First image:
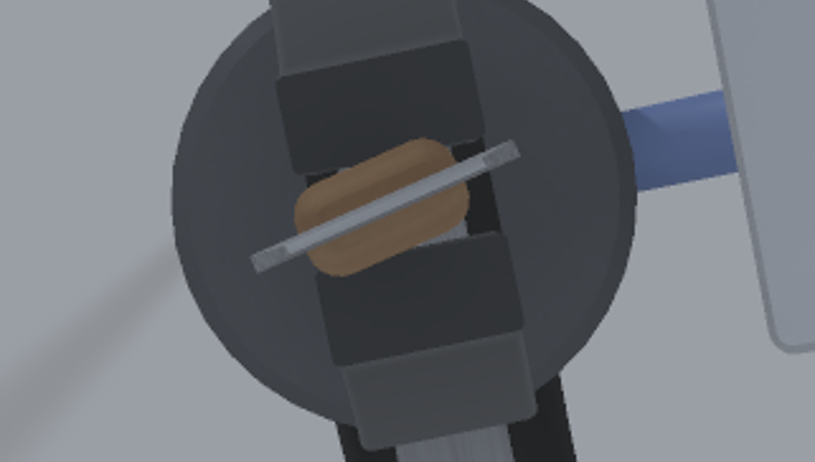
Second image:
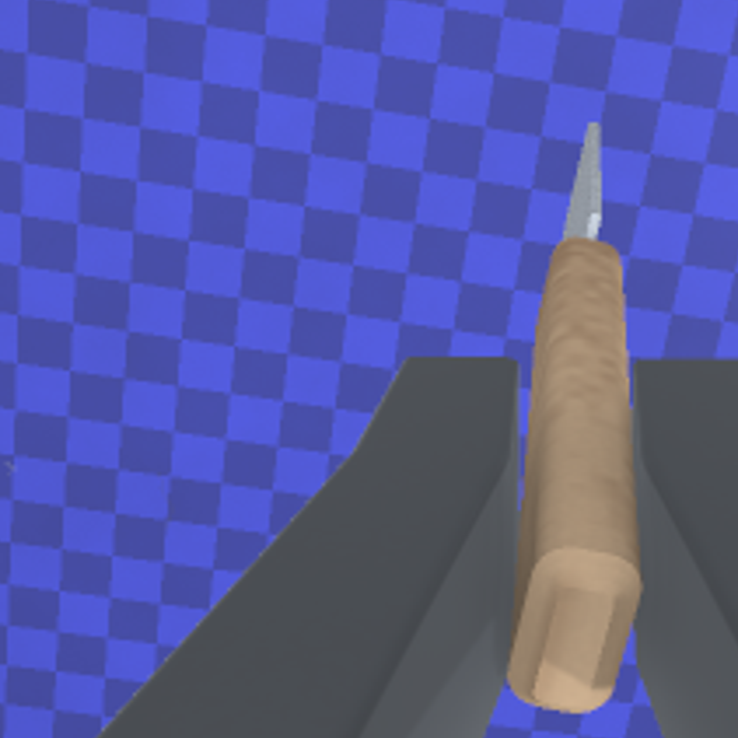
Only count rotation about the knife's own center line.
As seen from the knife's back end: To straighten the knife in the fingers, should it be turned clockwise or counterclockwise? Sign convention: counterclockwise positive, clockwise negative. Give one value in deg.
12
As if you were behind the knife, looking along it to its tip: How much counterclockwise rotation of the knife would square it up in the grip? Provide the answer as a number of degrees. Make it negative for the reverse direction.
12
